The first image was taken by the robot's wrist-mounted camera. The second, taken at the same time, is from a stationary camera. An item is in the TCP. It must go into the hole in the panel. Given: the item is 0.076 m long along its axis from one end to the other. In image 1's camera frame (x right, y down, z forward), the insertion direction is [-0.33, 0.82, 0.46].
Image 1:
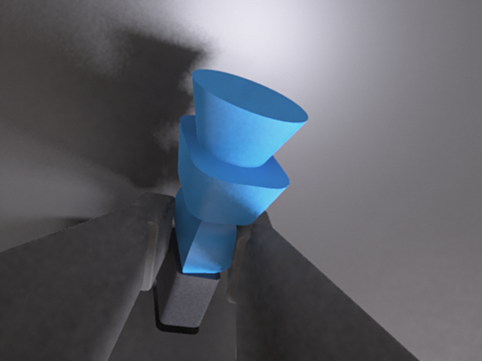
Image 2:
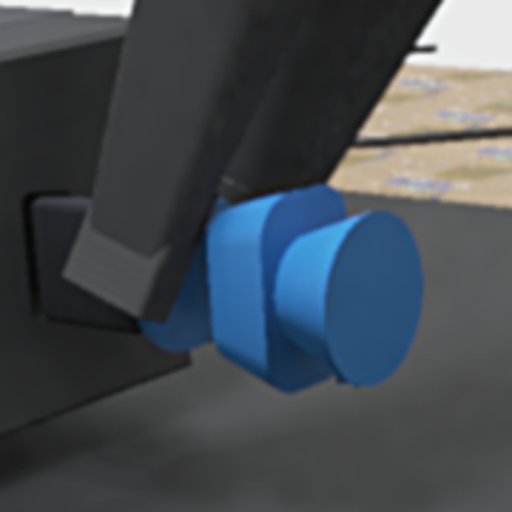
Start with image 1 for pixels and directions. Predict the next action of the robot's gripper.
It's lined up and straight, so guide it straight in.

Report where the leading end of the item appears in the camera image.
[175, 298]

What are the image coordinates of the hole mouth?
[174, 302]

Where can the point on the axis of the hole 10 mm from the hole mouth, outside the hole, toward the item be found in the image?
[181, 283]

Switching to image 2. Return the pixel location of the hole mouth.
[52, 251]

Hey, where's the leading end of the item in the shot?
[59, 253]

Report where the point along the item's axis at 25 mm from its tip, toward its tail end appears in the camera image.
[156, 267]

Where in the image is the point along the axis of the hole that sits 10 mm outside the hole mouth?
[90, 257]

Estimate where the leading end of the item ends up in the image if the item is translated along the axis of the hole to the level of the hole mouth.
[52, 252]

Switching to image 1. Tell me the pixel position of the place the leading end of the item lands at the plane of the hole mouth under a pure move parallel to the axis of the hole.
[174, 302]

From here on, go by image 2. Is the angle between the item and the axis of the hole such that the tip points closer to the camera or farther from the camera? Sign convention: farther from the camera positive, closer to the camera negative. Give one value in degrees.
0
